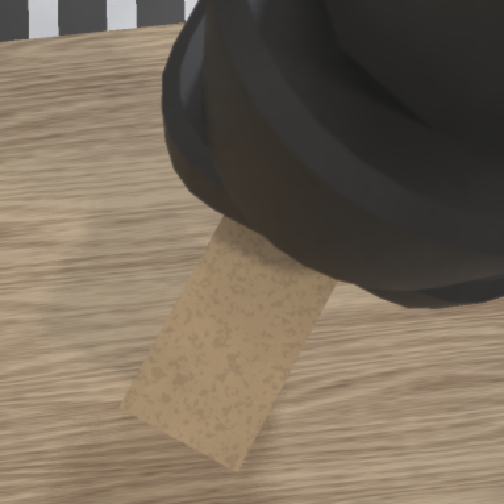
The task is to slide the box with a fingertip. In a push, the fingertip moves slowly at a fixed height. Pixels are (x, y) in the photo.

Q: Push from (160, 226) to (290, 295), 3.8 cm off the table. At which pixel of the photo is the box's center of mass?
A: (222, 340)

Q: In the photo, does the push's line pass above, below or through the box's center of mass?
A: Above it

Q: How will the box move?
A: It slides, and turns clockwise by about 55° (seen from above).
